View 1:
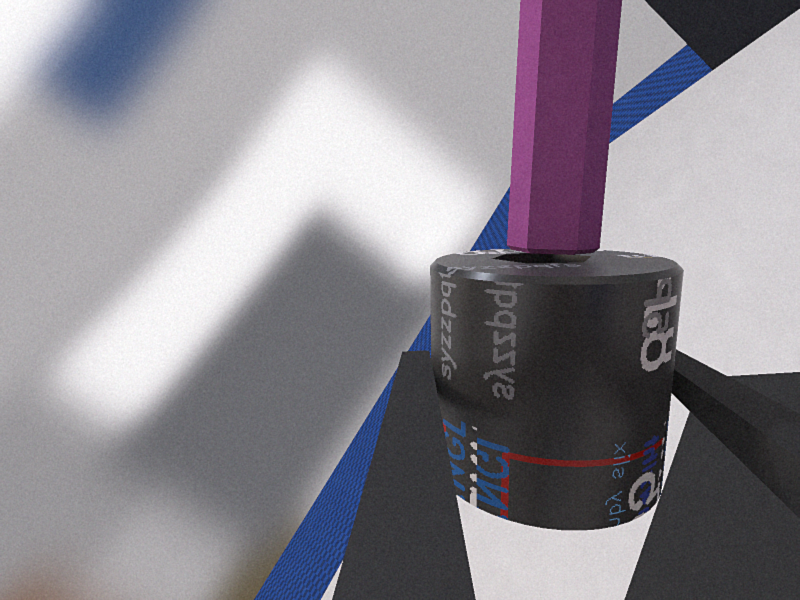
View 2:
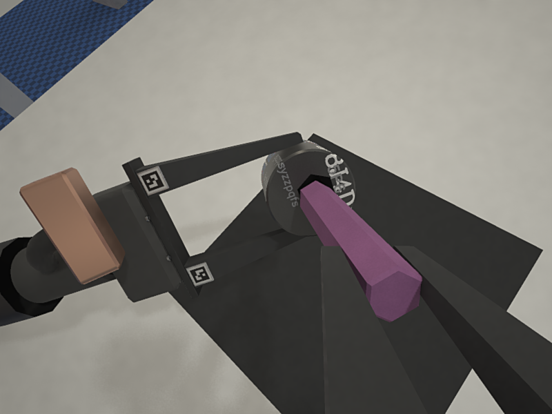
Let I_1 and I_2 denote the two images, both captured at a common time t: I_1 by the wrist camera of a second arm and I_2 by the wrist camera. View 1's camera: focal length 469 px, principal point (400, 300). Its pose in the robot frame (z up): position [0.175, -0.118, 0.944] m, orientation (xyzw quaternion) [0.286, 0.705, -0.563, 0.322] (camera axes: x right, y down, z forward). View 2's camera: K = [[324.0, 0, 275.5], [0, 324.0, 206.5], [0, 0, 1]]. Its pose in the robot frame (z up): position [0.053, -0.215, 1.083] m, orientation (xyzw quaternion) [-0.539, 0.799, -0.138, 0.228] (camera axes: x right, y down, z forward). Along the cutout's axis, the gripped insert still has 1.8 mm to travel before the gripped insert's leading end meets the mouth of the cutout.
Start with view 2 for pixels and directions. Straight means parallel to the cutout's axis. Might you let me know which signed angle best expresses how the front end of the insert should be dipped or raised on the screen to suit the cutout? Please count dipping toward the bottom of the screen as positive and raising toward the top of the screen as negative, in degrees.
+2°
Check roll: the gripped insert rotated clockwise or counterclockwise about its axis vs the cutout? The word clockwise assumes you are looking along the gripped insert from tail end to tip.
Clockwise
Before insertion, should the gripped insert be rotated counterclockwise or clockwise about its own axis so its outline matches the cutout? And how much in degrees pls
19 deg counterclockwise
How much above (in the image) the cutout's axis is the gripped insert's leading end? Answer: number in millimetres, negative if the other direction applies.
-2
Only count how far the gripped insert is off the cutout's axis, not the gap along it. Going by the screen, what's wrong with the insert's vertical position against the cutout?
It's low
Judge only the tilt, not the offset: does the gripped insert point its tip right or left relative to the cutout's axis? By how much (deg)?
2 deg left
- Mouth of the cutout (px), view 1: (541, 257)
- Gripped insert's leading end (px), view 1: (551, 251)
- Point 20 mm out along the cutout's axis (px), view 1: (544, 177)
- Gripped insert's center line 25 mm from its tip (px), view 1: (559, 148)
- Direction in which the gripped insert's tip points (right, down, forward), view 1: [-0.01, 0.98, 0.18]
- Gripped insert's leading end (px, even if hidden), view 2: (314, 197)
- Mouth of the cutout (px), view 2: (316, 192)
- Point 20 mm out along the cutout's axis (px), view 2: (324, 201)
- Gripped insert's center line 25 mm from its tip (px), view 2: (325, 210)
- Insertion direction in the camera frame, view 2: [-0.10, -0.31, 0.95]
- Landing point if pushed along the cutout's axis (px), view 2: (314, 196)
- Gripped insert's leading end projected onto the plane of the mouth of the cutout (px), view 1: (551, 258)
